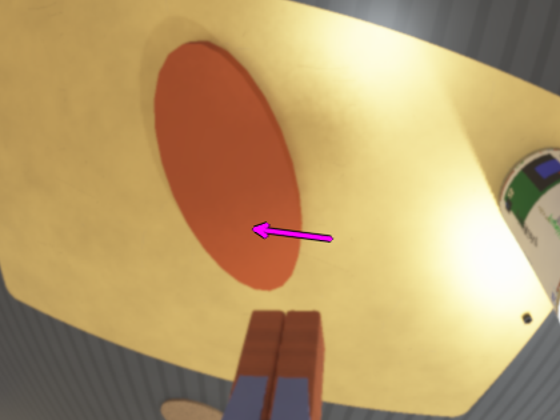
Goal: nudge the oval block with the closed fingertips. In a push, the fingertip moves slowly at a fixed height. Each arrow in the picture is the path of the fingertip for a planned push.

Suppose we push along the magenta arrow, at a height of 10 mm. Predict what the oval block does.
It slides, and turns clockwise by about 15° (seen from above).
